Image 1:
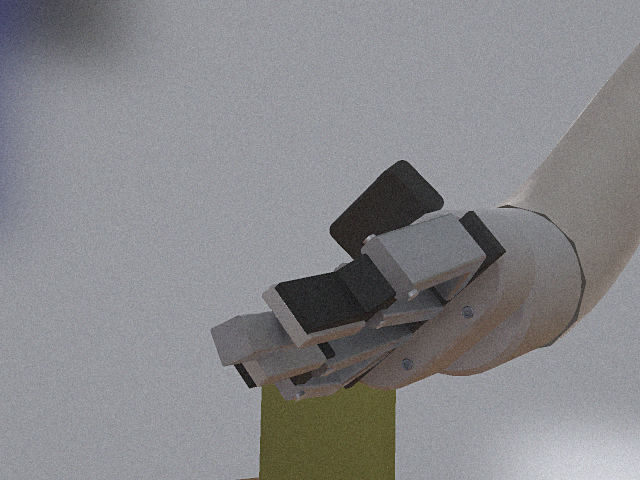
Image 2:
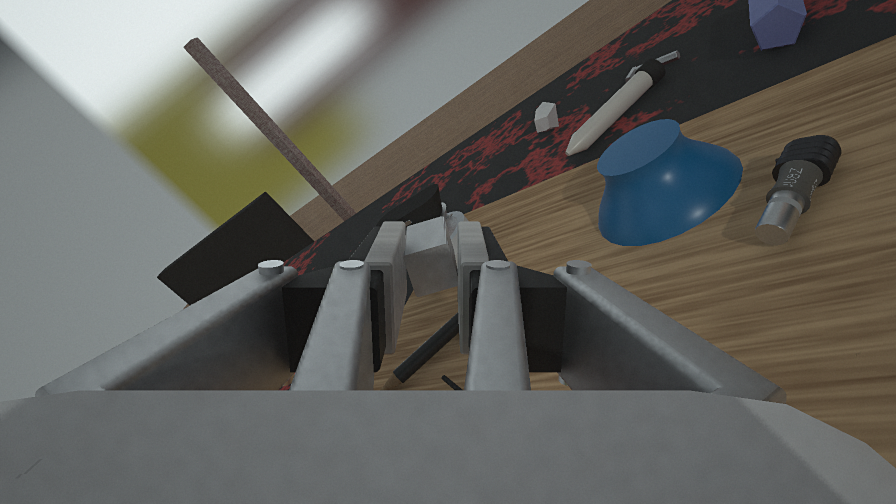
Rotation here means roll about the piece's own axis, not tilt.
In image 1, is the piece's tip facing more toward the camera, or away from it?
Toward

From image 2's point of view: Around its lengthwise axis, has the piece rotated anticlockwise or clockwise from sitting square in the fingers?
Anticlockwise

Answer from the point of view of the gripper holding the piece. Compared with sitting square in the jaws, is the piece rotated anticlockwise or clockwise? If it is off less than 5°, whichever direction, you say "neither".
Anticlockwise

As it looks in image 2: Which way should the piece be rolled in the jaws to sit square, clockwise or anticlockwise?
Clockwise

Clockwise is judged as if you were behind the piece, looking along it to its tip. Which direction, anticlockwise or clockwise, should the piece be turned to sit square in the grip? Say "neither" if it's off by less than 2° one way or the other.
Clockwise

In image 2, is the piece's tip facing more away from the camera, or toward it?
Away
